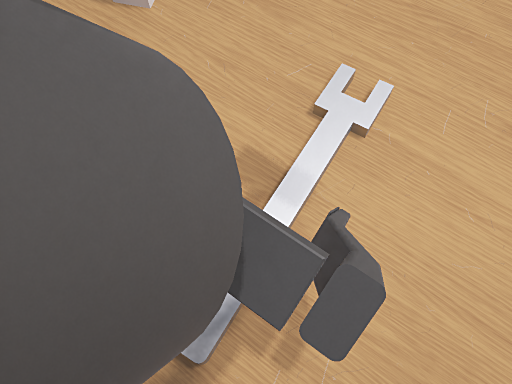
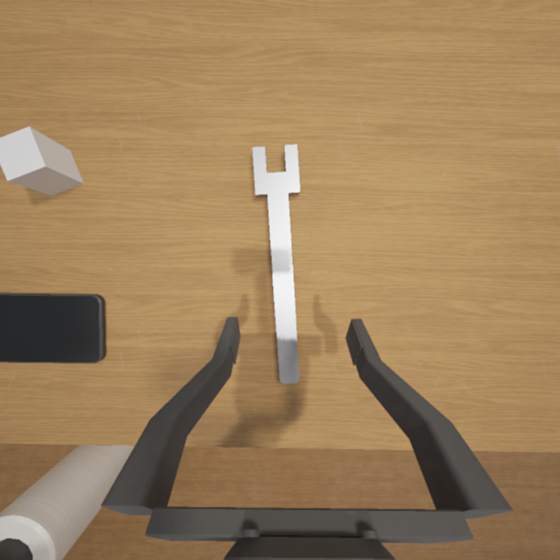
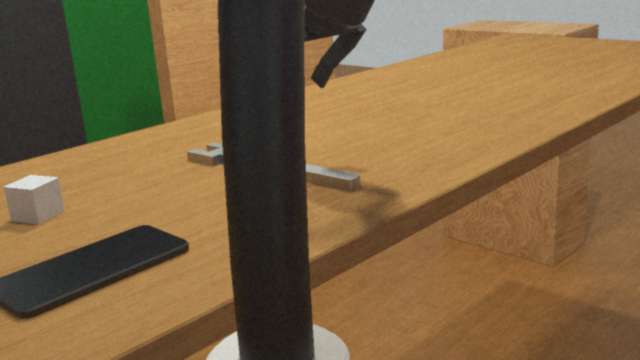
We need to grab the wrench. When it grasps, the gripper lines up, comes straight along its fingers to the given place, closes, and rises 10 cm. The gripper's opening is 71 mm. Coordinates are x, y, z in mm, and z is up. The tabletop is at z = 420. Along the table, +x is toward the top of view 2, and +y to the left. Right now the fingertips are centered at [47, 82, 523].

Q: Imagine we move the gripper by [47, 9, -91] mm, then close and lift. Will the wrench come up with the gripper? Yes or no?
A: Yes
